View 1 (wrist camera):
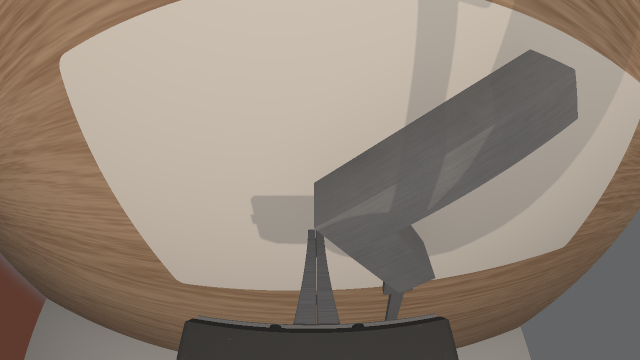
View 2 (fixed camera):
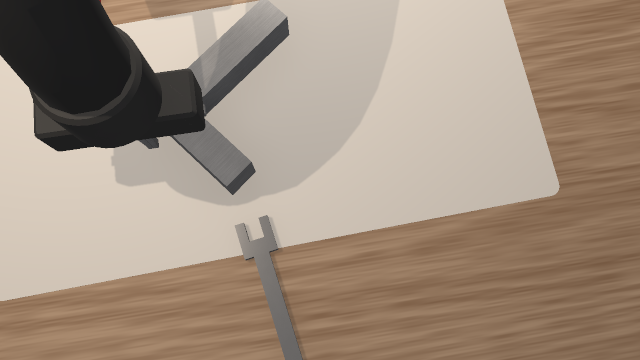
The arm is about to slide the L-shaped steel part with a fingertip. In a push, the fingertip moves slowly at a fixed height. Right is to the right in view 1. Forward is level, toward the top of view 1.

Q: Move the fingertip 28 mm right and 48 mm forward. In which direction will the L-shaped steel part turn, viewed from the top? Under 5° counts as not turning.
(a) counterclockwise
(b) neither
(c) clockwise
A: c
